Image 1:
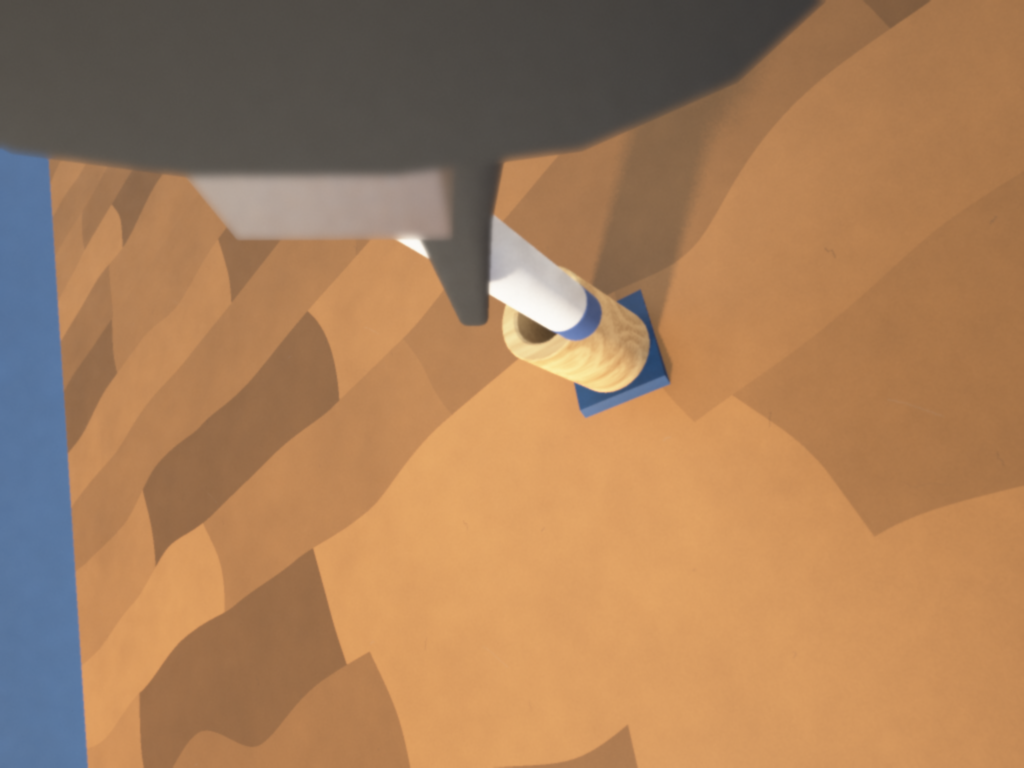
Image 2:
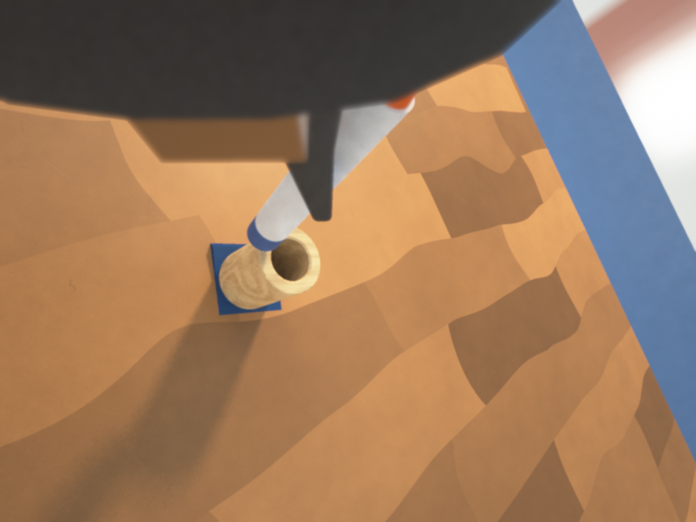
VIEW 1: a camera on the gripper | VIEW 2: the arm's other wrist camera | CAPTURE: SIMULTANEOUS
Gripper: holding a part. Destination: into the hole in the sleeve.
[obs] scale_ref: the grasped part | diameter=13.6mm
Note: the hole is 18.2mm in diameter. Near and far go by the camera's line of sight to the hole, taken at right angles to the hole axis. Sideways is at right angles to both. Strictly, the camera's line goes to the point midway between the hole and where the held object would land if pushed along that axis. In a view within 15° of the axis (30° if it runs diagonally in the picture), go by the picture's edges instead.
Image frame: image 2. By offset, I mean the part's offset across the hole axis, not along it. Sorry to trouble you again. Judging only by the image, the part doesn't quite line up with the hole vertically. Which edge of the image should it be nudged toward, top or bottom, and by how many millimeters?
Bottom, 13 mm
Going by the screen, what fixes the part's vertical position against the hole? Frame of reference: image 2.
Bring it lower
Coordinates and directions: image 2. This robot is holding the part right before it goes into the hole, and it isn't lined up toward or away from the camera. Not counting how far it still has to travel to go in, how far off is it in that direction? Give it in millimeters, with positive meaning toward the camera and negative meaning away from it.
+8 mm
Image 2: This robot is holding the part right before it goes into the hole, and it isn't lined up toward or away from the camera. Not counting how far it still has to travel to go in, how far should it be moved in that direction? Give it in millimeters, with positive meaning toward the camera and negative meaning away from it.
-8 mm
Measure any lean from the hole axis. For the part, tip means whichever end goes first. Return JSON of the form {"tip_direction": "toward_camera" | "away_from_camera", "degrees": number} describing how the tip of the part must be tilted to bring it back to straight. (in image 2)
{"tip_direction": "toward_camera", "degrees": 4}
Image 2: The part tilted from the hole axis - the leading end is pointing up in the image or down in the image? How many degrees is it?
Down, 9°
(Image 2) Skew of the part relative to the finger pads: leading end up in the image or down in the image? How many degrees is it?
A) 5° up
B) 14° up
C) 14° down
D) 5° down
D
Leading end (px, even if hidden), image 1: (579, 317)
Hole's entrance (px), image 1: (540, 312)
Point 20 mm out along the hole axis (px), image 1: (496, 288)
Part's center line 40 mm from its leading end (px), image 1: (504, 265)
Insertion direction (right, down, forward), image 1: [0.62, 0.23, 0.75]
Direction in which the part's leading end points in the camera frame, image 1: [0.49, 0.18, 0.85]
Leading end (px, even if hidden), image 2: (263, 236)
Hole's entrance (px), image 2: (291, 259)
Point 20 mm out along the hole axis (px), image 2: (319, 246)
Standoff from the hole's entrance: 2 mm
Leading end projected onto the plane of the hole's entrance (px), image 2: (260, 237)
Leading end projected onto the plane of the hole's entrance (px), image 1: (583, 319)
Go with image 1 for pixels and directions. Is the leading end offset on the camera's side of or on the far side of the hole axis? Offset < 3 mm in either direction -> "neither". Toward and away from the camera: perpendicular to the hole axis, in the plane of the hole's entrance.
Camera's side
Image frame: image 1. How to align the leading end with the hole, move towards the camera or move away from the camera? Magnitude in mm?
Away, 15 mm
